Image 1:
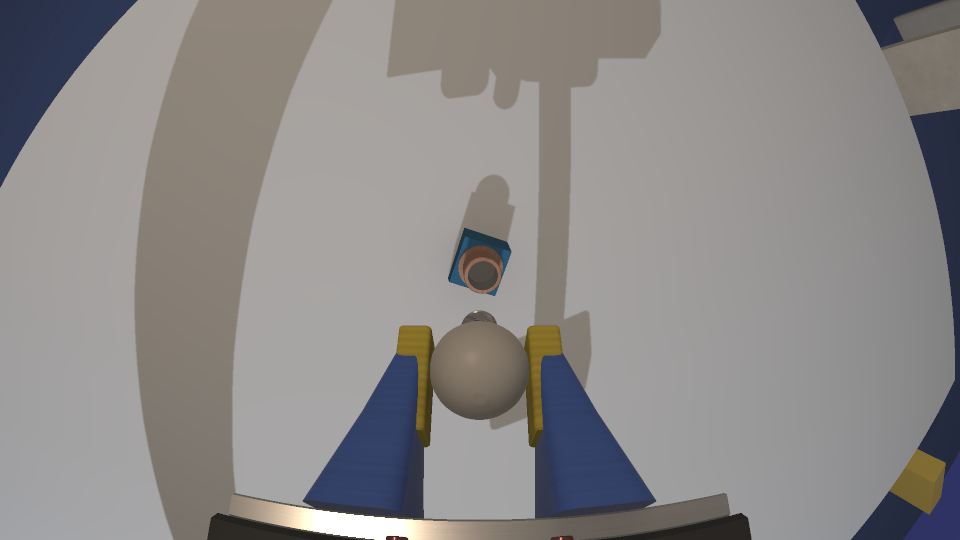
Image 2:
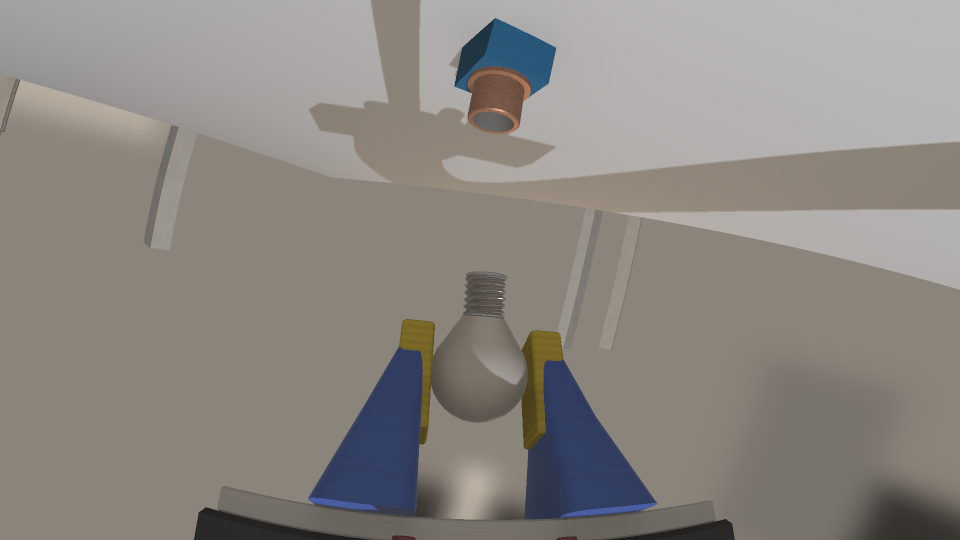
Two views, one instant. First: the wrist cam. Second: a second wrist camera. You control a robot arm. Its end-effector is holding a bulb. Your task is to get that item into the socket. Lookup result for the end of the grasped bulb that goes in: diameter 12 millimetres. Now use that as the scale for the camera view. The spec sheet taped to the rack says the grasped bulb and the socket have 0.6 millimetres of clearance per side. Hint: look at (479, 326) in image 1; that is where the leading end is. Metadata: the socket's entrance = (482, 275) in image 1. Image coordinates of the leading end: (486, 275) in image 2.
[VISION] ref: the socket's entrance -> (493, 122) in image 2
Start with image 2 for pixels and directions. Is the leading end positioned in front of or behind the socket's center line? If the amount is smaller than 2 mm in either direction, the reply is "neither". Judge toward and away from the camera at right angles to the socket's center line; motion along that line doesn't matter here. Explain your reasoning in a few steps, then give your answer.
Image 2: leading end at (486, 275), socket at (493, 122)
Image 1: leading end at (479, 326), socket at (482, 275)
Let g be the gap along the axis, d the offset away from image 2's camera, and s the offset to the right in image 2
s ≈ 5.3 mm
In image 2 it looks 41.4 mm out along the axis: 0.88 g + 0.47 d - 0.01 s = 41.4
In image 1 it looks 15.5 mm out along the axis: 0.29 g - 0.94 d - 0.16 s = 15.5
Solving: g = 48.4 mm, d = -2.5 mm
Answer: in front
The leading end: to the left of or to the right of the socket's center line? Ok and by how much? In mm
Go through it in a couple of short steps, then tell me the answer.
Leading end at (486, 275), socket at (493, 122)
Gap along the axis ≈ 48.2 mm
Pushed straight in, it lands at (510, 121)
Its miss has a component of 17.0 px to the right
Scale that way ≈ 3.22 px/mm
Offset = 17.0 / 3.22 = 5.3 mm
Answer: 5.3 mm right
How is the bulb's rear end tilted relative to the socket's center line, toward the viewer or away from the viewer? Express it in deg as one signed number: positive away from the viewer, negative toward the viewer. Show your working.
If it were straight, the bulb would be seen about 83° from end-on
It's seen about 80° from end-on
Its rear end leans 83 - 80 = 3° toward the viewer, so its leading end points away from the viewer
Answer: -3
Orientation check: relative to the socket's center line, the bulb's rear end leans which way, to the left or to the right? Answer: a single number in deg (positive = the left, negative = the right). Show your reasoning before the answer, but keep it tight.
Leading end at (486, 275)
30 mm back along its center line: (478, 383)
If it were straight, that would be at (469, 381)
The difference has a component of 8.4 px to the right
At about 3.65 px/mm, that's 8.4 / 3.65 = 2.3 mm
Its rear end leans asin(2.3 / 30) = 4° that way, so its leading end points to the left
Answer: -4
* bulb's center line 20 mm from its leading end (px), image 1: (479, 356)
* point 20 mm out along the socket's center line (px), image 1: (487, 290)
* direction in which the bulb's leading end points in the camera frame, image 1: [0.00, -0.31, 0.95]
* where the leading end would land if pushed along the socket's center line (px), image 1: (471, 282)
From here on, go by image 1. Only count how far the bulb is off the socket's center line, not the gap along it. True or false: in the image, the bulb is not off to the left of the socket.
False
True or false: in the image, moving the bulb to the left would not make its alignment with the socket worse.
False
